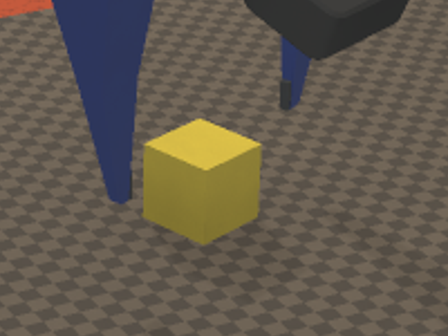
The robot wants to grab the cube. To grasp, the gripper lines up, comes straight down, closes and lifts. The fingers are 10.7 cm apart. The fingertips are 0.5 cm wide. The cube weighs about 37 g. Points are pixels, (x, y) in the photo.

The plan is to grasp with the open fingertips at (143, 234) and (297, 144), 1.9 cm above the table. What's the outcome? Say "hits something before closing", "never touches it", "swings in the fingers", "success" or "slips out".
success
